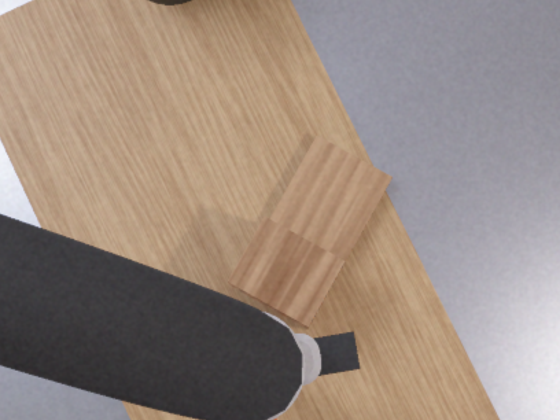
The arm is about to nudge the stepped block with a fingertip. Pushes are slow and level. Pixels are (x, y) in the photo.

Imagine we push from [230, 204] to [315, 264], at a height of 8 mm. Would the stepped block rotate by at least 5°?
Yes
